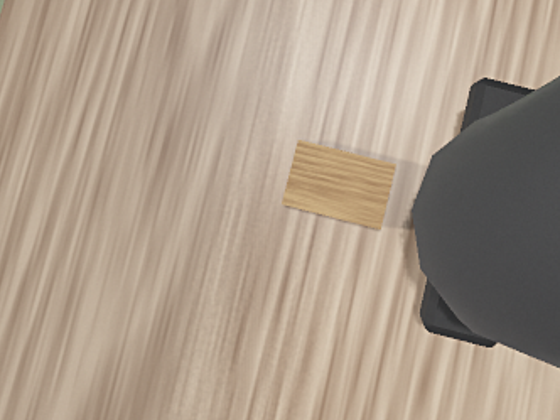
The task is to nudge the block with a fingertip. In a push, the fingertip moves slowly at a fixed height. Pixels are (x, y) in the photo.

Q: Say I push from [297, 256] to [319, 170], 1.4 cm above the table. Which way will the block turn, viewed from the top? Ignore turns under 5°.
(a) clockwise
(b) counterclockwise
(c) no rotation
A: a

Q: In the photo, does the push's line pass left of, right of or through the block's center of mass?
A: Left of it

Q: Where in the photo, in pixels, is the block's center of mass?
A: [339, 183]

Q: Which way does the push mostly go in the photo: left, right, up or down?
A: up
